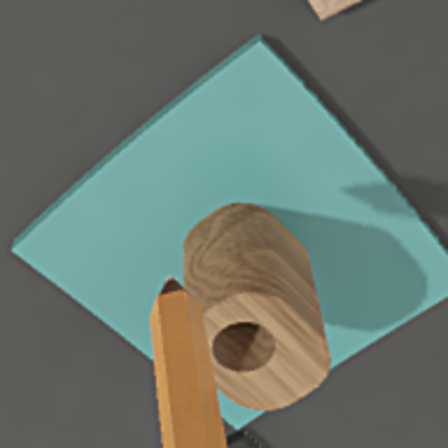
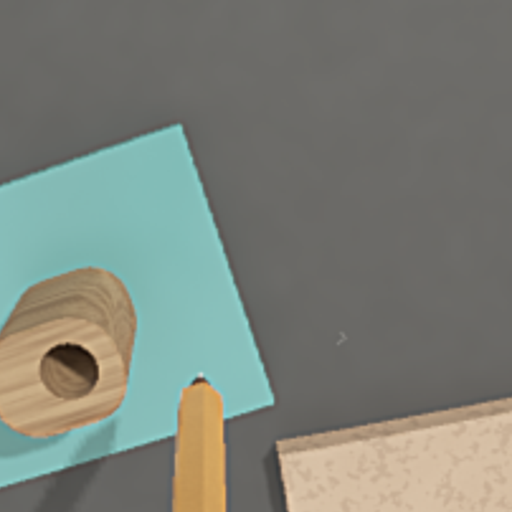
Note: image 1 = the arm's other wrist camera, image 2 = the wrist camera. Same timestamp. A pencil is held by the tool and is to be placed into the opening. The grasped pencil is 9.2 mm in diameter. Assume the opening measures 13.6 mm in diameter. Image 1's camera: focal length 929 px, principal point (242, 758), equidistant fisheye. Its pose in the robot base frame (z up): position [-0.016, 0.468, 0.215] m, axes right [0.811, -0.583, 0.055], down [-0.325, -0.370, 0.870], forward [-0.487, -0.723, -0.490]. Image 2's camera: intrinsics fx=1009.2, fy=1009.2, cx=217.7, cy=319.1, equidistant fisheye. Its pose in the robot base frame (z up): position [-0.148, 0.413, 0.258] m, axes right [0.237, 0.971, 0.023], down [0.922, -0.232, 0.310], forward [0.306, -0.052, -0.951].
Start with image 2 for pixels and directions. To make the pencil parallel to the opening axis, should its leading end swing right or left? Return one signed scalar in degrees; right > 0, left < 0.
0
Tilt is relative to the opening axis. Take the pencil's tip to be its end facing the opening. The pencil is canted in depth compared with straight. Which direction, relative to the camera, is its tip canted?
Toward the camera
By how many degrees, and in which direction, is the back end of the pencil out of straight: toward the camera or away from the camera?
4°, away from the camera
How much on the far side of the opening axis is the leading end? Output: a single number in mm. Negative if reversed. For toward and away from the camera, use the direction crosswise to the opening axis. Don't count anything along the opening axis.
-8.5
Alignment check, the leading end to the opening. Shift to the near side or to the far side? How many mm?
8.5 mm to the far side
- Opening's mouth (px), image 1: (243, 347)
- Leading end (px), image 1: (170, 277)
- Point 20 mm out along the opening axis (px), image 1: (249, 404)
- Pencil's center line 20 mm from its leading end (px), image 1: (178, 333)
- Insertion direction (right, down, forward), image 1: [-0.05, -0.87, 0.49]
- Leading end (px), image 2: (200, 375)
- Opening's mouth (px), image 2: (69, 371)
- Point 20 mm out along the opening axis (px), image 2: (57, 406)
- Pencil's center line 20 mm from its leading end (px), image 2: (199, 420)
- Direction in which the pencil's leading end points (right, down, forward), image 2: [-0.01, -0.38, 0.93]
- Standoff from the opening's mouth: 12.0 mm
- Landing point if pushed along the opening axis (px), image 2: (200, 355)
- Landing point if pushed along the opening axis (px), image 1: (170, 246)
